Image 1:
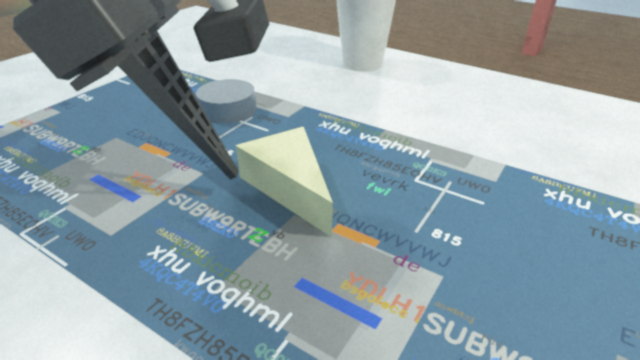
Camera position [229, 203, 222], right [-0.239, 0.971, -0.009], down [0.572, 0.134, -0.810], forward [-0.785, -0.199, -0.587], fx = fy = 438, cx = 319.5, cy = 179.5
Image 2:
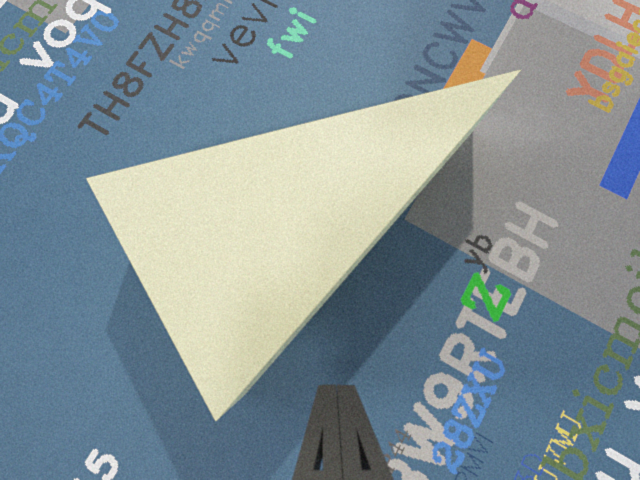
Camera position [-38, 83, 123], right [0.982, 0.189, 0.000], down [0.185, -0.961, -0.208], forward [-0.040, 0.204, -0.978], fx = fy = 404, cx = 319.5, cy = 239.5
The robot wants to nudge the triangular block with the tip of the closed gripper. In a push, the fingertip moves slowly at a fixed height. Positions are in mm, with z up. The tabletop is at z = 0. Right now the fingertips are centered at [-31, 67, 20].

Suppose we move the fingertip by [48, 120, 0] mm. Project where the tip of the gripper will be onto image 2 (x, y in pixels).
[570, 7]

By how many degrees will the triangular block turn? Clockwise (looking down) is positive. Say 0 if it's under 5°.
0
